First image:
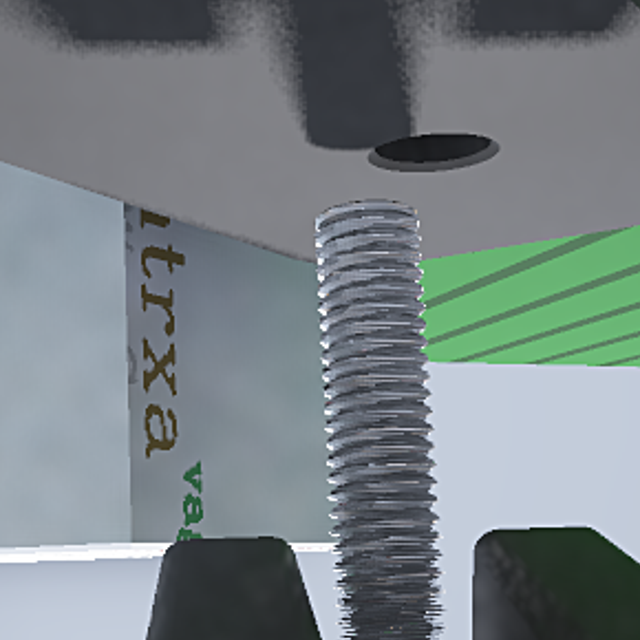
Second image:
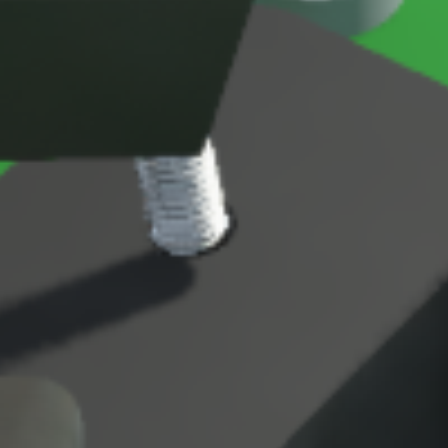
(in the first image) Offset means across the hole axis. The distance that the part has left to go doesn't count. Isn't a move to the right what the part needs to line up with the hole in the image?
Yes
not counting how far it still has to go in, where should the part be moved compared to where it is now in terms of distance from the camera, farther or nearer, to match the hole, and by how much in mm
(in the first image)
farther, 2.3 mm
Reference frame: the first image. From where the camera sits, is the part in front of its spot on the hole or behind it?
in front
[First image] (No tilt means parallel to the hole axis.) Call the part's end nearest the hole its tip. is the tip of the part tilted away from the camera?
yes
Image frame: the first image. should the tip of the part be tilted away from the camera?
no
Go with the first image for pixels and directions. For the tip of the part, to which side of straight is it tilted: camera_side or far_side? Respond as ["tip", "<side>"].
["tip", "far_side"]
